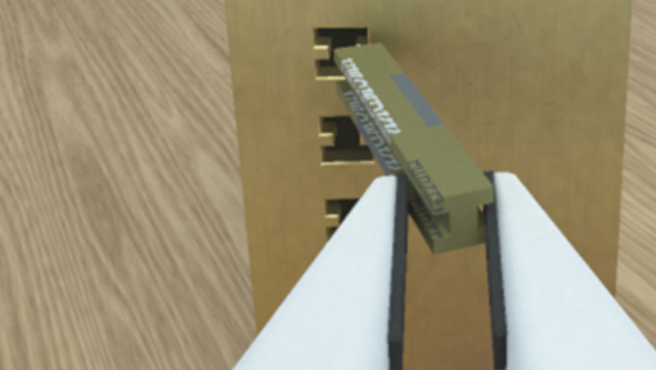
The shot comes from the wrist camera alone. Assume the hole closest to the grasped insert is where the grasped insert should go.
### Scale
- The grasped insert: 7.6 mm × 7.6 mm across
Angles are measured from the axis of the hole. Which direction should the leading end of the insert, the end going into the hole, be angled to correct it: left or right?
right
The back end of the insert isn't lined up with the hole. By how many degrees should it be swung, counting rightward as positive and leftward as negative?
-18°
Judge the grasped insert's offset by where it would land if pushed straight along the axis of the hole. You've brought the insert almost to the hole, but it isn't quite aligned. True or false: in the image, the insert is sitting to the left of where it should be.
False
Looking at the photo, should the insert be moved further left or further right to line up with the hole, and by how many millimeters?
Further left, 3 mm
